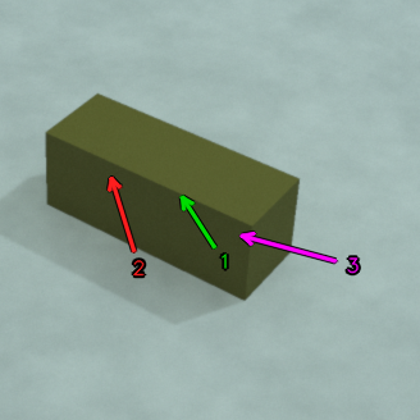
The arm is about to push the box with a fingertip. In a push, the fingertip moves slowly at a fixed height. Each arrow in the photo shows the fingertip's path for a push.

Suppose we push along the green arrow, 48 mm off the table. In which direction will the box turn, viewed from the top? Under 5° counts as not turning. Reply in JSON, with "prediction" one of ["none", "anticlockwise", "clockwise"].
{"prediction": "anticlockwise"}
